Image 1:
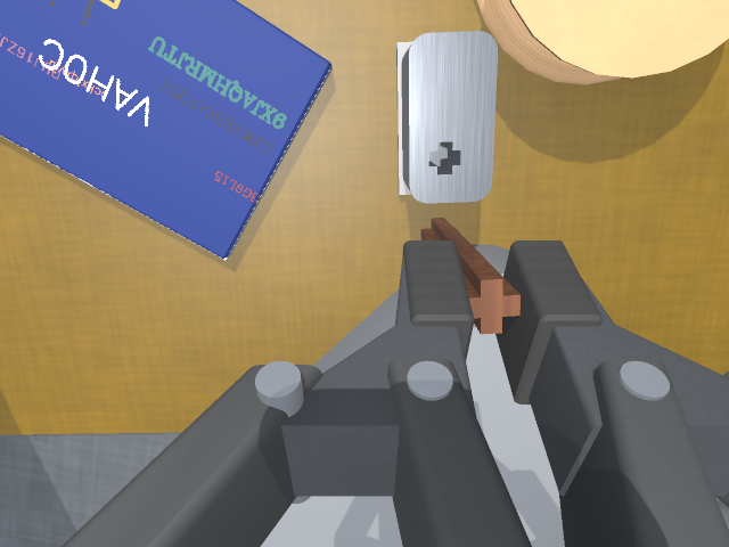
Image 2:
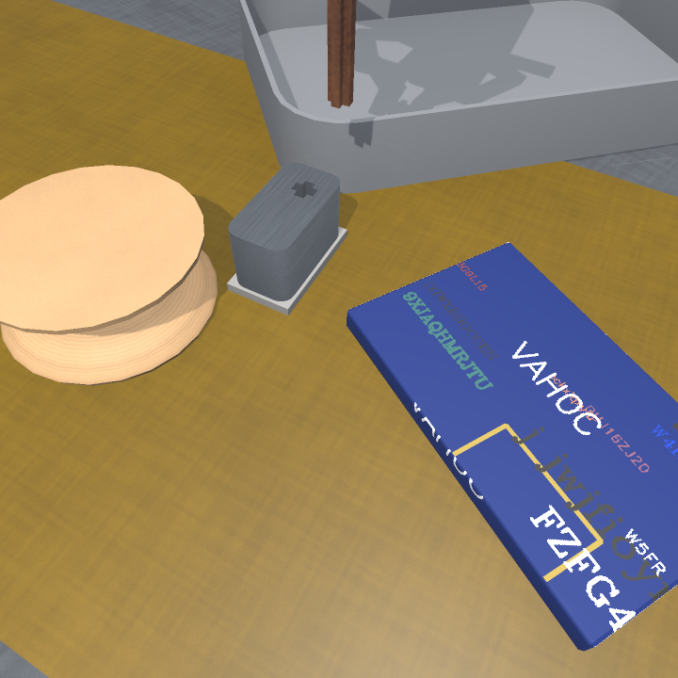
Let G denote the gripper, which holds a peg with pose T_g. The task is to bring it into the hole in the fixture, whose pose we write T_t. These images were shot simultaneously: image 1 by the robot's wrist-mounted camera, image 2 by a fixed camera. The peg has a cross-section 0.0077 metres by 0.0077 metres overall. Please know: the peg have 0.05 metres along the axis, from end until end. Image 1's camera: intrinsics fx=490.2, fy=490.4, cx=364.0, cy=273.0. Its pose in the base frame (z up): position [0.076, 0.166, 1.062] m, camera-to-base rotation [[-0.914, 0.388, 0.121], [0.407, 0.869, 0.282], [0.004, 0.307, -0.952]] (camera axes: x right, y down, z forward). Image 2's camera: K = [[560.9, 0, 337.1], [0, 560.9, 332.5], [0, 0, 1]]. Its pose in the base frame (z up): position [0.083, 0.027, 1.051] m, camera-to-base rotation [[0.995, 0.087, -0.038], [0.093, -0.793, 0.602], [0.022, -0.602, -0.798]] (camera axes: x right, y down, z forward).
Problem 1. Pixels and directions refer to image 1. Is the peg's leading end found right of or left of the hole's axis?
left
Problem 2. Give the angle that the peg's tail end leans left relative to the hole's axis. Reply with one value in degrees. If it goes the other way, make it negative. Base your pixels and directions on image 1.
0
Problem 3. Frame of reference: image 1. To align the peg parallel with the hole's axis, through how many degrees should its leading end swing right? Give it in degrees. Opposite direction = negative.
0
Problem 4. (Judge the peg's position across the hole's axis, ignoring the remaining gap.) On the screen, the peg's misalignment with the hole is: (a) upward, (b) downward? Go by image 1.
(b) downward
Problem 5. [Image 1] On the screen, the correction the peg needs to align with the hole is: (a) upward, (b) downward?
(a) upward
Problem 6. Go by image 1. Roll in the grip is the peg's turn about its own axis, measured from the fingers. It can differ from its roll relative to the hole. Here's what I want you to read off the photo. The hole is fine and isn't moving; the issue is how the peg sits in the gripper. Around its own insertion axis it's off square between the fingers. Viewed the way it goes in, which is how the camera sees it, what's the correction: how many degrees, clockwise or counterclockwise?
4 degrees clockwise
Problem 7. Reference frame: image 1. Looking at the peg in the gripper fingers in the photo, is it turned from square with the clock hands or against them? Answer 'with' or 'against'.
against
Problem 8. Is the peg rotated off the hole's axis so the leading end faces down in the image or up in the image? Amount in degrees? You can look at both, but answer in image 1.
2° down
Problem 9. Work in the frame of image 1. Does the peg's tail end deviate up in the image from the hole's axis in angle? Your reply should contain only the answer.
yes
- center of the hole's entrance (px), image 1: (444, 158)
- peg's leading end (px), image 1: (437, 234)
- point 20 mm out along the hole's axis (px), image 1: (458, 165)
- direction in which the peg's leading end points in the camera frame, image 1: [0.00, -0.27, 0.96]
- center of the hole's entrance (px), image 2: (304, 189)
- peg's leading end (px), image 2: (340, 101)
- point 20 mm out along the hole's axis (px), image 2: (303, 139)
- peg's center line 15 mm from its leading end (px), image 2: (341, 56)
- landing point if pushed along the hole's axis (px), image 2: (338, 171)
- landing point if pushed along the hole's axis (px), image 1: (423, 211)
